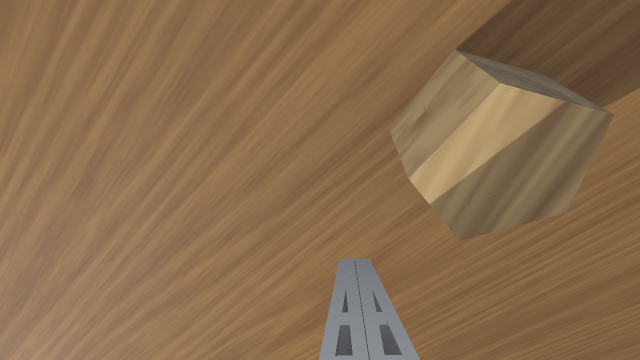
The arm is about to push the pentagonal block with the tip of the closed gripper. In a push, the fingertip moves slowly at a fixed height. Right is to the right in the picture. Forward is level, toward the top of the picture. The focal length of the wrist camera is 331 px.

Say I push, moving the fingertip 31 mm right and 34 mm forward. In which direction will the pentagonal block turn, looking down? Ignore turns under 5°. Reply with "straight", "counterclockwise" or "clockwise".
counterclockwise

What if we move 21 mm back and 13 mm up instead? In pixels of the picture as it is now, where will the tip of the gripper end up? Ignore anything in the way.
[353, 359]
